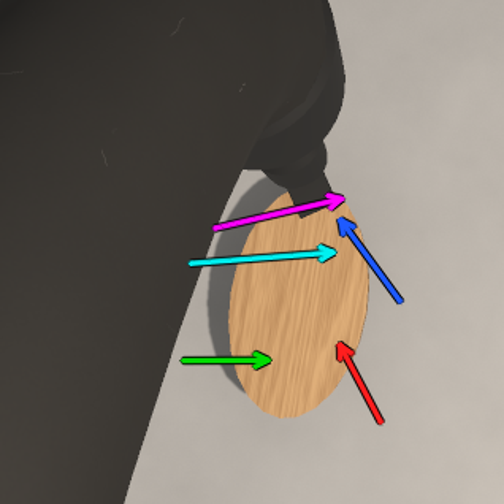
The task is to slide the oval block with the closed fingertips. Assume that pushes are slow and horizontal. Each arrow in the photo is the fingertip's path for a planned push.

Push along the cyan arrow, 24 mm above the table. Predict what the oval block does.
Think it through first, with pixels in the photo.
The push goes from (190, 263) to (333, 252).
In the photo, it goes mostly right.
The center of mass is at (300, 301).
The push's line passes above the center of mass.
Pushing right, above the center of mass, turns it clockwise.
Answer: It slides, and turns clockwise by about 45° (seen from above).
